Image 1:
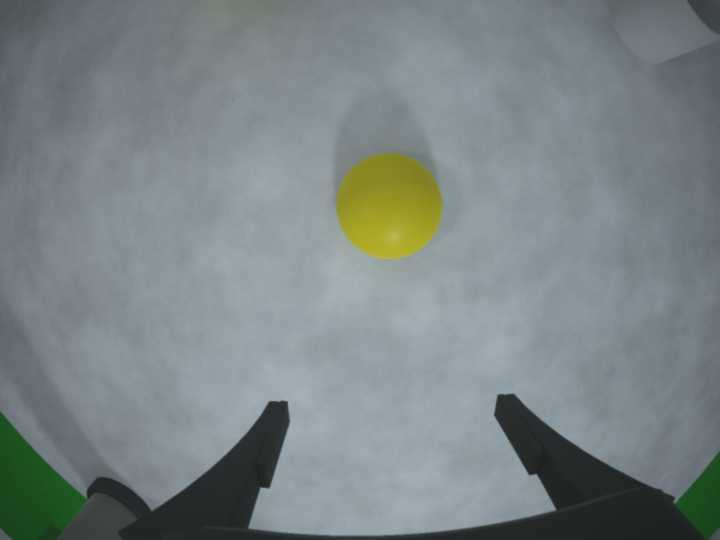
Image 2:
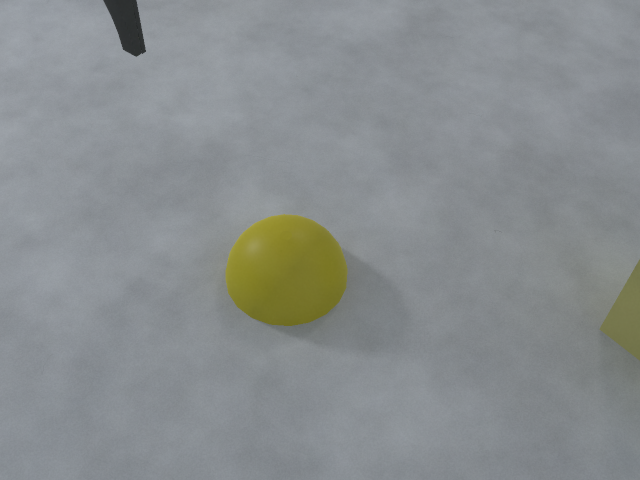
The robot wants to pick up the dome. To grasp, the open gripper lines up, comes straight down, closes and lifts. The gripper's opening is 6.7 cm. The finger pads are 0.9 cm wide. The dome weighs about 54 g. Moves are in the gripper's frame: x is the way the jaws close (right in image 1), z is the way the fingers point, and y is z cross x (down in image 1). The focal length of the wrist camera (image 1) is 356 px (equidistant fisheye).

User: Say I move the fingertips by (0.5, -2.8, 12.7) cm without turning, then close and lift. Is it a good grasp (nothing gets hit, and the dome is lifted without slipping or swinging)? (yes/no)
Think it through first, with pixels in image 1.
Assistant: Open fingertips: (332, 260) and (436, 259)
Their height above the table: 1.2 cm
Way in: clear.
The fingers overlap it by 0.5 cm from their tips.
They only catch its edge, so the first finger pushes it aside.
Answer: no
